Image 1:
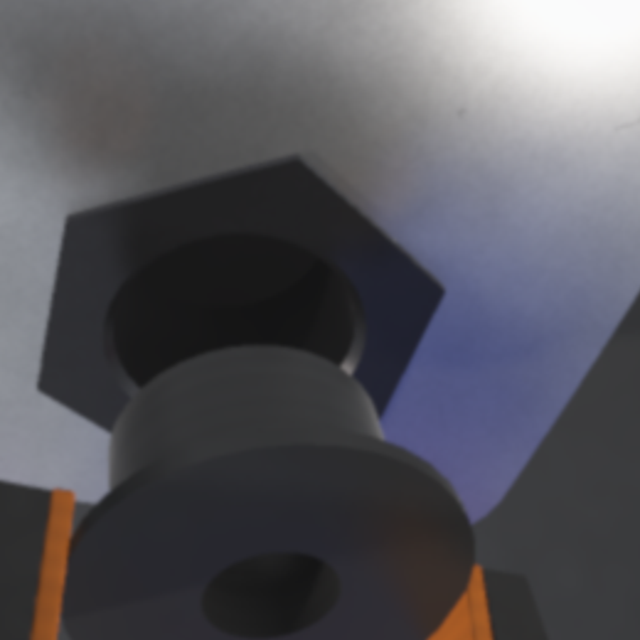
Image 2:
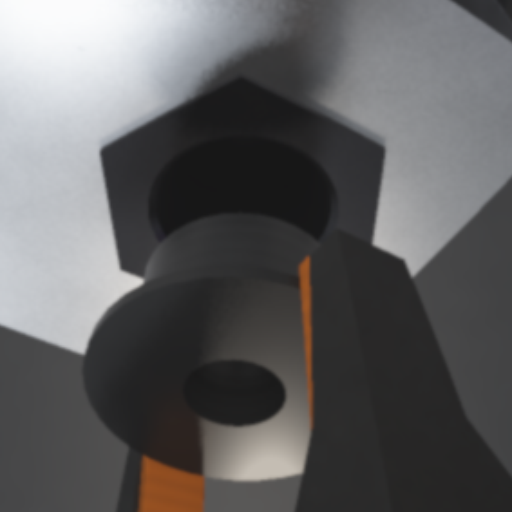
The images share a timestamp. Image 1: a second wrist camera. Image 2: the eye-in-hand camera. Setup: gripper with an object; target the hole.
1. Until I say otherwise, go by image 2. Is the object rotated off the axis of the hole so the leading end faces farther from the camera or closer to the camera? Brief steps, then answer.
If it were straight, the object would be seen about 46° from end-on
It's seen about 42° from end-on
Its back end leans 46 - 42 = 4° closer to the camera, so its leading end points farther from the camera
Answer: Farther
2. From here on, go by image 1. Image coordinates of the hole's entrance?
[235, 340]
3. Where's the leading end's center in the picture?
[244, 453]
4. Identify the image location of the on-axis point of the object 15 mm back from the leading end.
[265, 562]
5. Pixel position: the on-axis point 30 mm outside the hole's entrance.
[252, 540]
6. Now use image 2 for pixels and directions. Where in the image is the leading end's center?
[242, 294]
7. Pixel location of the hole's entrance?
[243, 214]
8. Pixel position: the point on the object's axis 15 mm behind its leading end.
[236, 370]
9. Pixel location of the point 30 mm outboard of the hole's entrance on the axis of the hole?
[241, 355]
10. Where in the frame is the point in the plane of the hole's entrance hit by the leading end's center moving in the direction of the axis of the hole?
[243, 214]
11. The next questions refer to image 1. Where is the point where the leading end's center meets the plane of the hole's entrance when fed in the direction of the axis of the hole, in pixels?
[235, 340]
